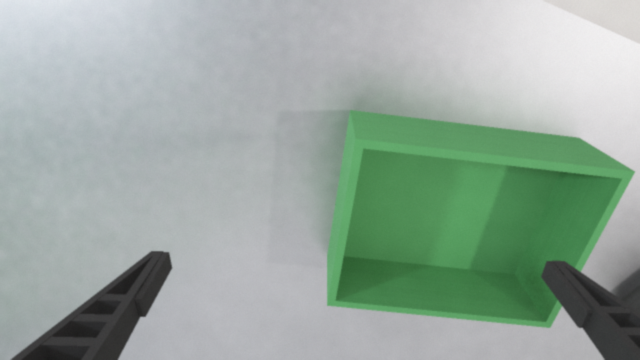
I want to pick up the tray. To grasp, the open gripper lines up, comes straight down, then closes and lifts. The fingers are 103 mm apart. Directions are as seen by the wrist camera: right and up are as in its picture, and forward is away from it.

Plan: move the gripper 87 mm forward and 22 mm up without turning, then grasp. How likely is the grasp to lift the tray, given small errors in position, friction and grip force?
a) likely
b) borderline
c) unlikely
a

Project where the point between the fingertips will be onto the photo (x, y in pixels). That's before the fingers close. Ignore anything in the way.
[340, 181]

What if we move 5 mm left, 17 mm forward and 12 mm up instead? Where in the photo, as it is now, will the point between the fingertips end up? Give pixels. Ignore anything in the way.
[335, 216]

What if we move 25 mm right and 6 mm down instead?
[448, 284]

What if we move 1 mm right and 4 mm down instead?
[359, 277]

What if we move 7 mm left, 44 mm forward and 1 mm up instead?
[326, 237]

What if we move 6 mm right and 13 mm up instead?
[377, 218]

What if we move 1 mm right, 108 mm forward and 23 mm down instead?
[340, 263]

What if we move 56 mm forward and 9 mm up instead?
[344, 214]
